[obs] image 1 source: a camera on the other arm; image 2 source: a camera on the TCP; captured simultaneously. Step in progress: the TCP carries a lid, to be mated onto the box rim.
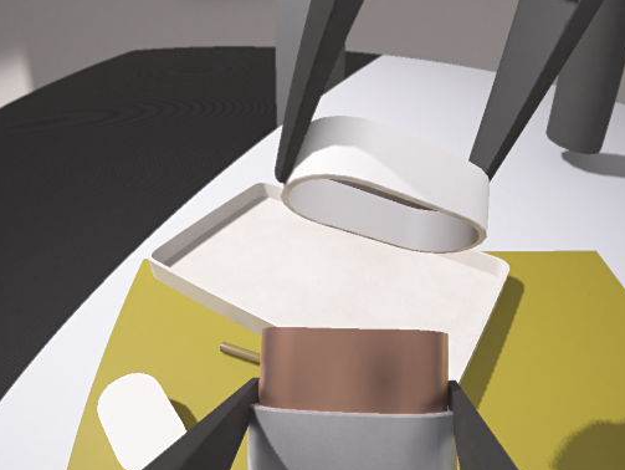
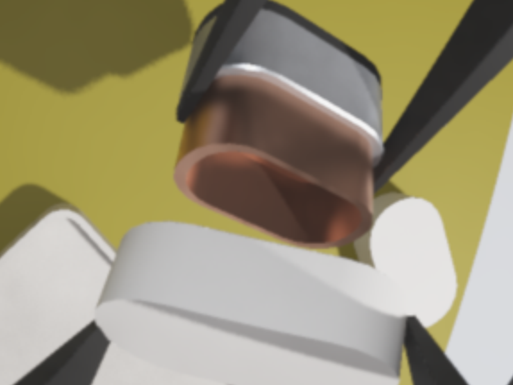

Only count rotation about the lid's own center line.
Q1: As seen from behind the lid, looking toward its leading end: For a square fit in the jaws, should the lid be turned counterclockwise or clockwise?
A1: Counterclockwise
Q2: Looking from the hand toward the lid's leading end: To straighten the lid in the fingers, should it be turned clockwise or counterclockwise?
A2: Counterclockwise
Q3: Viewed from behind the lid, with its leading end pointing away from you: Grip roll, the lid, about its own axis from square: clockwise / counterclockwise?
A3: Clockwise
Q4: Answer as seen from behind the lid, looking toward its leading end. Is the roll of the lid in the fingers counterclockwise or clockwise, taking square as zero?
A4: Clockwise
